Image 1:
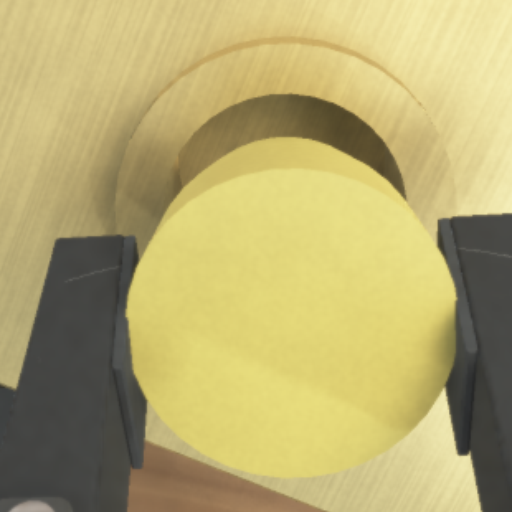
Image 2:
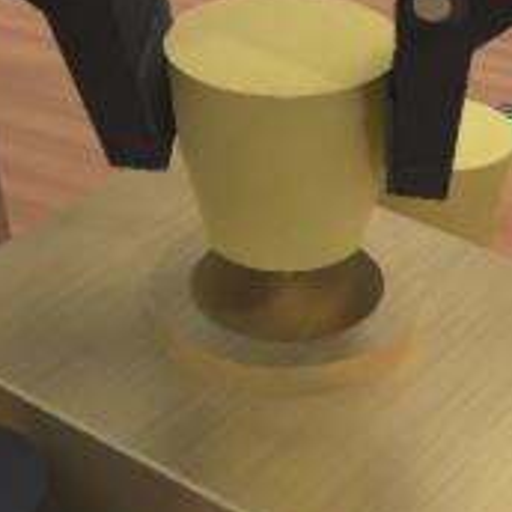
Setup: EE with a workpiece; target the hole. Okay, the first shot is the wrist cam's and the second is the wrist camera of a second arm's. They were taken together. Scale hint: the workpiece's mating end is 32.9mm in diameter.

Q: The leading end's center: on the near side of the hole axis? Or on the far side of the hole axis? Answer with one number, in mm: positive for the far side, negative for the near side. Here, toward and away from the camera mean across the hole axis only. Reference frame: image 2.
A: 0
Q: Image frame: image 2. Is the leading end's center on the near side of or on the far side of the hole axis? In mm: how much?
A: 0 mm
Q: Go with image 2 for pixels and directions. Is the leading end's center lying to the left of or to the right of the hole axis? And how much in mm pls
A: 0 mm
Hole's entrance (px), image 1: [284, 213]
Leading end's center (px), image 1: [285, 240]
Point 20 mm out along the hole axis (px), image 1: [286, 260]
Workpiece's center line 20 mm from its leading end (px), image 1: [288, 294]
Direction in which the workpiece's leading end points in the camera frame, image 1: [0.06, -0.29, 0.96]
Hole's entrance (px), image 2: [286, 282]
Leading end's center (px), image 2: [285, 224]
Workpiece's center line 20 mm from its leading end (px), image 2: [284, 108]
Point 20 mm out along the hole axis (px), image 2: [285, 176]
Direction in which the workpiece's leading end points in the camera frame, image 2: [-0.03, 0.68, 0.73]
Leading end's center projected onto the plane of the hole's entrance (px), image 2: [286, 282]
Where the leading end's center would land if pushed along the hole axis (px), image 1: [284, 214]
